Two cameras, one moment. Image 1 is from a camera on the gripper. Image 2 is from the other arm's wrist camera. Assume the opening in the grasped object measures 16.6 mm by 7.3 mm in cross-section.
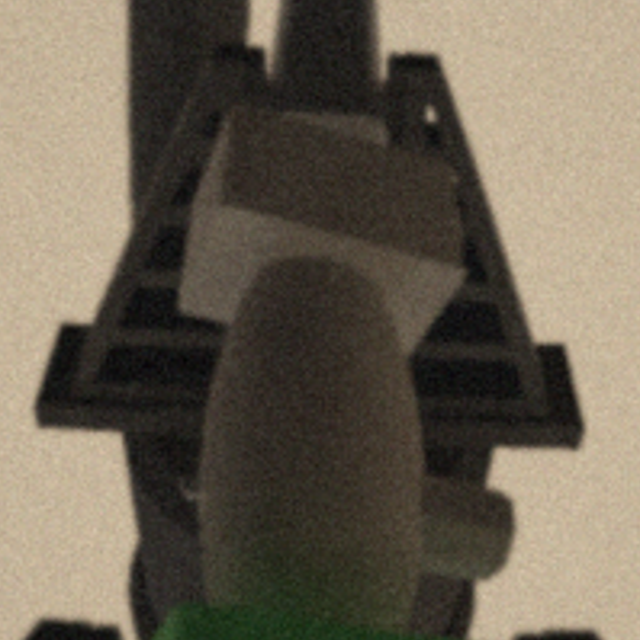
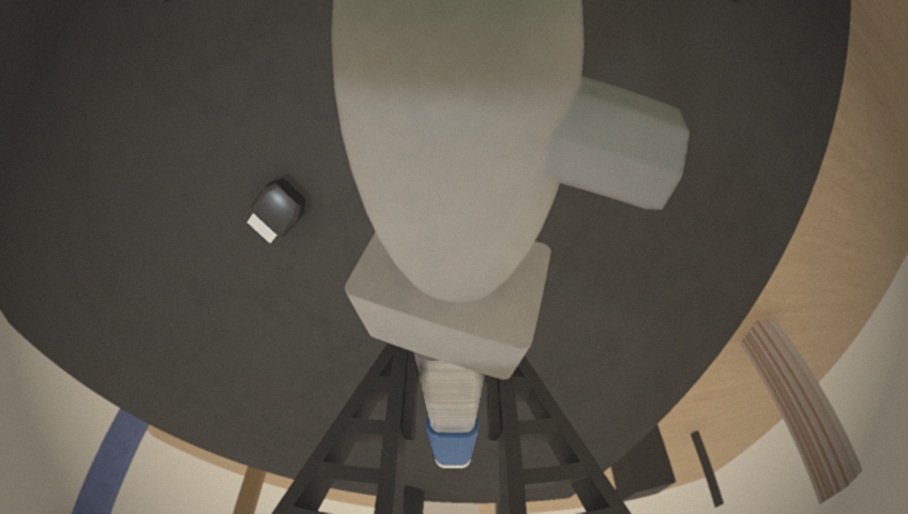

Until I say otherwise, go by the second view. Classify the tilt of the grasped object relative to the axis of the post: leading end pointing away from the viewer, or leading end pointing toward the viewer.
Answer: Away

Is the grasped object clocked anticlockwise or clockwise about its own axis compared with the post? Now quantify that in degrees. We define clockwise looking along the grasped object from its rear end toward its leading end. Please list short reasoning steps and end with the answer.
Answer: Across its leading end, its midline runs from (385, 295) to (520, 337)
Matched to the post, that would run from (380, 315) to (522, 316)
So it's rolled about 18° clockwise
Answer: Clockwise, 18°

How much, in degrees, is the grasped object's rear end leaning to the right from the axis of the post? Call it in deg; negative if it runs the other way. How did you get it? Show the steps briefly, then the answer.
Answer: Leading end at (451, 316)
50 mm back along its center line: (452, 15)
If it were straight, that would be at (448, 3)
The difference has a component of 3.5 px to the right
At about 12.02 px/mm, that's 3.5 / 12.02 = 0.3 mm
Its rear end leans asin(0.3 / 50) = 0° that way
Answer: 0

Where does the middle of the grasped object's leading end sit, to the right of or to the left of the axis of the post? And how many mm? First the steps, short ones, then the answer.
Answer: Leading end at (451, 316), post at (451, 346)
Gap along the axis ≈ 11.3 mm
Pushed straight on, it lands at (451, 346)
Its miss has a component of 0.0 px to the right
Scale that way ≈ 4.71 px/mm
Offset = 0.0 / 4.71 = 0.0 mm
Answer: 0.0 mm

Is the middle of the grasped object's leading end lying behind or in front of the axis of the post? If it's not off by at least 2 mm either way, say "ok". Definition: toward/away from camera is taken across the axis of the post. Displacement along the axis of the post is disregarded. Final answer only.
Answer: ok
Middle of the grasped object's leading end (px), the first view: (321, 185)
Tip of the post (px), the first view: (323, 137)
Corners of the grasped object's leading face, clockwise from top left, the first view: (233, 98), (457, 165), (396, 260), (191, 205)
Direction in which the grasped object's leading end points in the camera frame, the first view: [0.00, -0.79, 0.61]
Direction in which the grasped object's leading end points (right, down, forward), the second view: [-0.01, 0.57, 0.82]
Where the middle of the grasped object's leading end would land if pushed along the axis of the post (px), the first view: (323, 136)
